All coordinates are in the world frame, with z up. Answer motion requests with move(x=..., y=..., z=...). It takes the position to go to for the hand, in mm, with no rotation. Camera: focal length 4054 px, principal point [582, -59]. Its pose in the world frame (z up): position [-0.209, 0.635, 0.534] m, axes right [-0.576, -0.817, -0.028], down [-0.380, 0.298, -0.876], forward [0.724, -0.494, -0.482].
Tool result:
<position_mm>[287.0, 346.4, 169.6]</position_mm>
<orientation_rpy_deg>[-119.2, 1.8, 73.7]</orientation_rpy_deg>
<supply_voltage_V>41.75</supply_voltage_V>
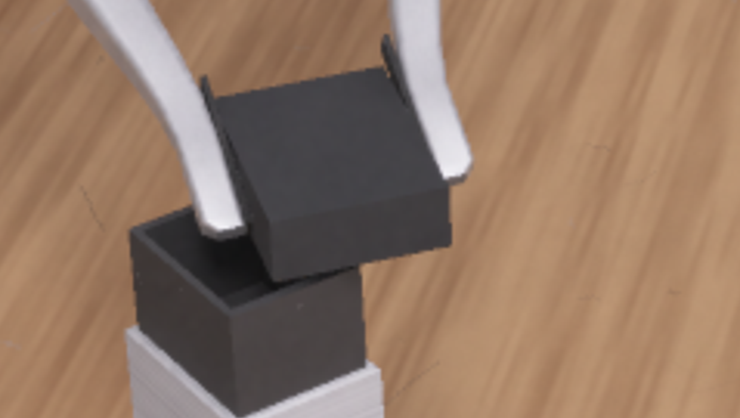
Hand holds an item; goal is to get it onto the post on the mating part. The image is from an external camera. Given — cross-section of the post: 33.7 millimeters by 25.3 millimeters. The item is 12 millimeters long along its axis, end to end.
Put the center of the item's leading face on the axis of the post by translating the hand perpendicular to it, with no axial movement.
move(x=289.4, y=362.5, z=169.6)
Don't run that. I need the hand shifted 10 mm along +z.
move(x=287.0, y=346.4, z=179.6)
